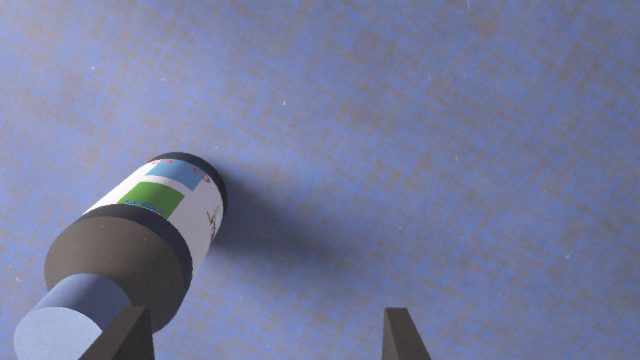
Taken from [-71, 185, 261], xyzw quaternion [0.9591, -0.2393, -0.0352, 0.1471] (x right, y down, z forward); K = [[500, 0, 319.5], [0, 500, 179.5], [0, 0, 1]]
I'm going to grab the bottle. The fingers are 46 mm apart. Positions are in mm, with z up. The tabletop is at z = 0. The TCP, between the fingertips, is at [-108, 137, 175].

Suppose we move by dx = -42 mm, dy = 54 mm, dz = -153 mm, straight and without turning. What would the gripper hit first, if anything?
Nothing

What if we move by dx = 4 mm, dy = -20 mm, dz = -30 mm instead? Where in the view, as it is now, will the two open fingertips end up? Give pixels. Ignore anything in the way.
[241, 319] and [414, 320]

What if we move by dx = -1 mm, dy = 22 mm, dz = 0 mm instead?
[80, 248] and [325, 249]
